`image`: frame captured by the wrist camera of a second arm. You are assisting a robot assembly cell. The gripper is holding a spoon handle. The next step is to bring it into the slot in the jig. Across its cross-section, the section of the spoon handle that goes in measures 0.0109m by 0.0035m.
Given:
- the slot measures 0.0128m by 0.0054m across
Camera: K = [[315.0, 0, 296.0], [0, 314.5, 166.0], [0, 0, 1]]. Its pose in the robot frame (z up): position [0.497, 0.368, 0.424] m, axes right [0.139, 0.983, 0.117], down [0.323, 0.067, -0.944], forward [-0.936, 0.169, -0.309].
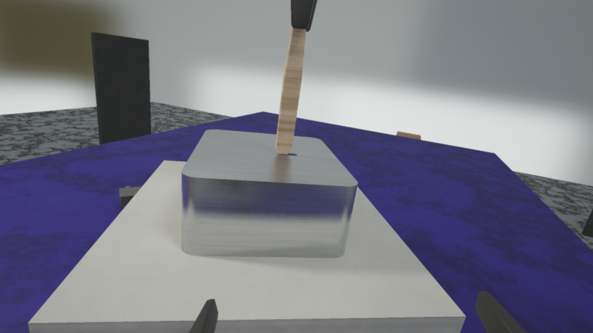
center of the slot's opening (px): (287, 154)
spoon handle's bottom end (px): (282, 153)
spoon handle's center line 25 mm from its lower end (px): (287, 116)
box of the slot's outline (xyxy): [278, 152, 297, 155]
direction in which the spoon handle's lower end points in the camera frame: [-0.13, 0.88, 0.46]
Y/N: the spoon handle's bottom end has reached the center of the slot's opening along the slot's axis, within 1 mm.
yes
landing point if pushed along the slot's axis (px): (282, 153)
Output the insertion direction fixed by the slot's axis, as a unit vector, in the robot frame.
[0.00, 0.00, -1.00]
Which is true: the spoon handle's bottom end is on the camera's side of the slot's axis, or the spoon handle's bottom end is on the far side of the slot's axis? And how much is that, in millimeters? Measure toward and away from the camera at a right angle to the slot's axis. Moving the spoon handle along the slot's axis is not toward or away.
Can't tell exactly from this view: somewhere between 2 mm to the camera's side and 8 mm to the far side. A closer look or another angle would help.
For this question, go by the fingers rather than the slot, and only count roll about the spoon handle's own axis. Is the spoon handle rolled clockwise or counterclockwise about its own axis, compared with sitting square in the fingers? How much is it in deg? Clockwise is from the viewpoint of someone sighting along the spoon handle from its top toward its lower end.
Can't tell exactly from this view: somewhere between 8° counterclockwise and 36° counterclockwise. I'd look again from closer, or from another side.
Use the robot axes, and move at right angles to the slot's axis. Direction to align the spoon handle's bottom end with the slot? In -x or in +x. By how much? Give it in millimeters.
0 mm
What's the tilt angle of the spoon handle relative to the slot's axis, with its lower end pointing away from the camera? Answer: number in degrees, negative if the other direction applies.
10
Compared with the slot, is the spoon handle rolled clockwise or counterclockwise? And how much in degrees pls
Hard to tell from this view: probably between 2° clockwise and 26° counterclockwise. I'd look again from closer, or from another side.
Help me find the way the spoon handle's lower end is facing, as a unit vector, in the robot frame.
[-0.17, 0.00, -0.99]
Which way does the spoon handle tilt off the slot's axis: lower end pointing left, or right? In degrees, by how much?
1° left
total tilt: 10°
